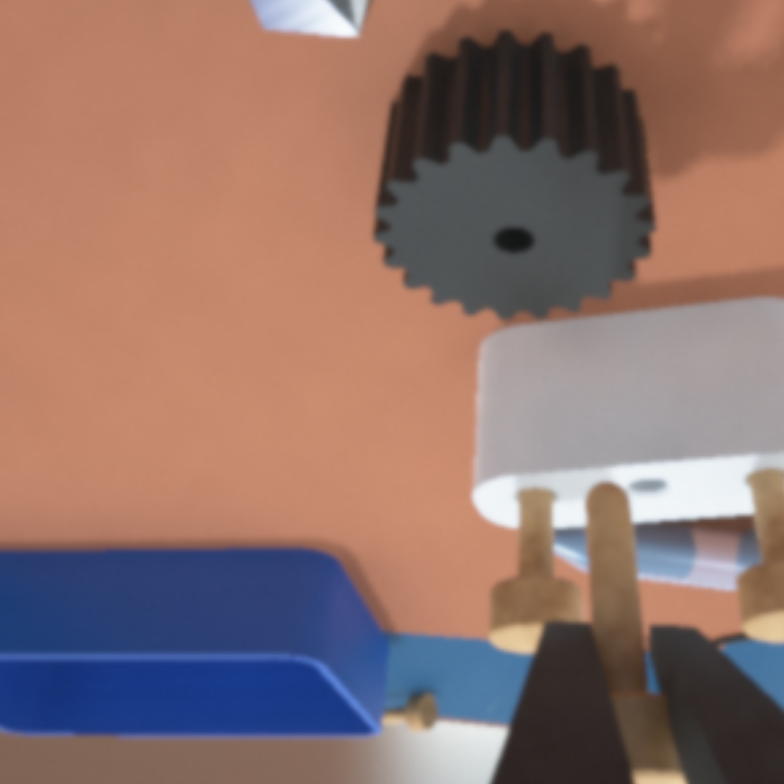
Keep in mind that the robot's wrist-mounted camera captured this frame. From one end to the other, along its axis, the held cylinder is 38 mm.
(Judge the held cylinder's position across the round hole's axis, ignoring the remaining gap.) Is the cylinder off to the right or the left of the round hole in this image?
The left
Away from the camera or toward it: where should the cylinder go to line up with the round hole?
Away from it
